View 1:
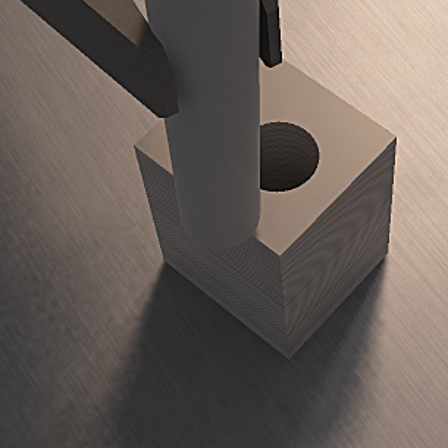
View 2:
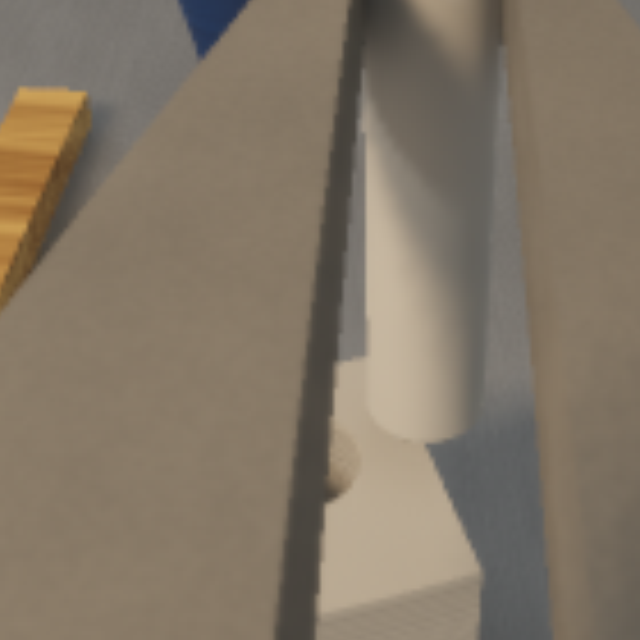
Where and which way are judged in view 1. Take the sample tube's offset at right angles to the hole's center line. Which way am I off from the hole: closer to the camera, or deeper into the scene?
Closer to the camera.
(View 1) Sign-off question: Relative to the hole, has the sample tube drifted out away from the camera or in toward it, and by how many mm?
In toward the camera, 13.4 mm
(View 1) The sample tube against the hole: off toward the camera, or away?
toward the camera
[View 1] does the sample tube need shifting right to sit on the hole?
yes
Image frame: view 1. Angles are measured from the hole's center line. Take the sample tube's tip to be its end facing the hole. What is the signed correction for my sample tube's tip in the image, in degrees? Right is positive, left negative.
2°
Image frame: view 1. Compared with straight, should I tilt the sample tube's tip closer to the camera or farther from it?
Closer to the camera.
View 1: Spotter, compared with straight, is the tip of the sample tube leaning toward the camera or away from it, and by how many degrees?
Away from the camera, 8°
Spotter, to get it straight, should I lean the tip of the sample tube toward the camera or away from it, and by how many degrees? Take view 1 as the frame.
Toward the camera, 8°
